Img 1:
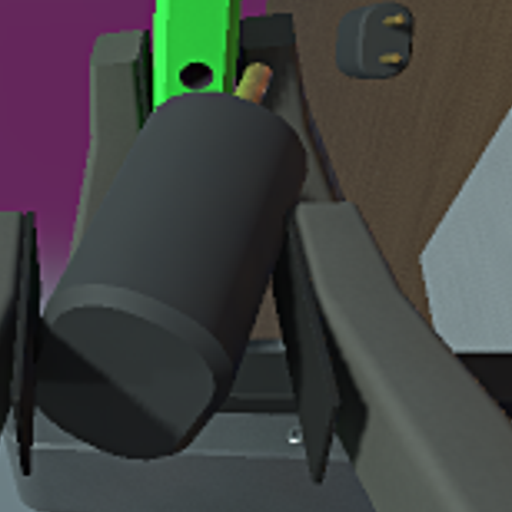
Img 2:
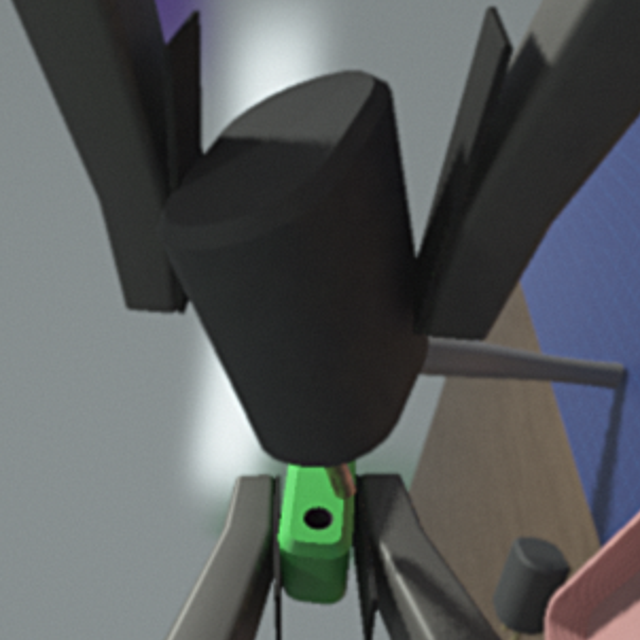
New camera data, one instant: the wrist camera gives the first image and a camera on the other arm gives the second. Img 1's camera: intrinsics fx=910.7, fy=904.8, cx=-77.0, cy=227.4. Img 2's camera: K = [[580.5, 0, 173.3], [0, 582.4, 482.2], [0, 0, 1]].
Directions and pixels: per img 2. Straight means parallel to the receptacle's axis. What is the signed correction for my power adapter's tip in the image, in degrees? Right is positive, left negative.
-14°
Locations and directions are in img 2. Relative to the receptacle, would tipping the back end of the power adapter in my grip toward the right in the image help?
Yes
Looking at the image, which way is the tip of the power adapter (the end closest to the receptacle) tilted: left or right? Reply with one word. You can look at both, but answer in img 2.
right
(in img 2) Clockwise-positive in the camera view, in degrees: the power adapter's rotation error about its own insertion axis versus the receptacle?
18°
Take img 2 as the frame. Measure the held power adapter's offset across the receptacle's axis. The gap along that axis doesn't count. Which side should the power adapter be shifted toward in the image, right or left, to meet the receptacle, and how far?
Left, 8 mm
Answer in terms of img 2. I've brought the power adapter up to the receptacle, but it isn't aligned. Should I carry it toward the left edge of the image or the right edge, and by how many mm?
The left edge, 8 mm
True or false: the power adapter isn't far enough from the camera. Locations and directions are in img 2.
False
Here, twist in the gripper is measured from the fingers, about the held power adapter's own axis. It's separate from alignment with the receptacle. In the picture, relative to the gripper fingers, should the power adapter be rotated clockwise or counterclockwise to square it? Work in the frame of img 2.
It should be rotated counterclockwise.
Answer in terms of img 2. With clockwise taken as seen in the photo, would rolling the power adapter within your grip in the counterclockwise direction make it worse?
No
